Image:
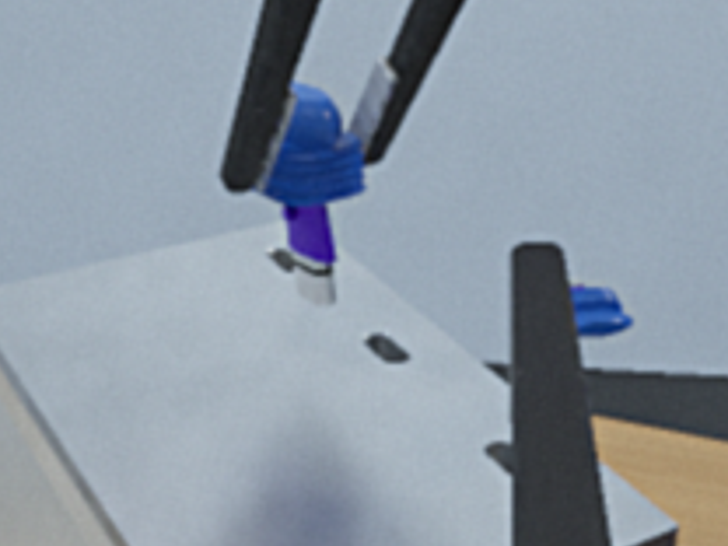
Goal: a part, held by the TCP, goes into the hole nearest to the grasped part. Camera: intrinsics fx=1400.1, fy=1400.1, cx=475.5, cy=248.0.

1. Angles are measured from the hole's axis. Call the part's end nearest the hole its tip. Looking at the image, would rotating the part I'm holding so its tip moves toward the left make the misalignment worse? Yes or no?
No
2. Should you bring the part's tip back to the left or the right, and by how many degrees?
The left, 5°
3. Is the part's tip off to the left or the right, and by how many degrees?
The right, 5°
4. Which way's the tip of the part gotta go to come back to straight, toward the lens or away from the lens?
Away
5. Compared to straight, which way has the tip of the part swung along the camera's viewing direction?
Toward the camera
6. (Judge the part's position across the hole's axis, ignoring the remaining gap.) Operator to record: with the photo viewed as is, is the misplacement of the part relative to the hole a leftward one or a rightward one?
Leftward
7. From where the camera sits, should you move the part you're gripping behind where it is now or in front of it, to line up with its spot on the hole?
Behind
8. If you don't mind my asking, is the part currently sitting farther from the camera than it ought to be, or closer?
closer
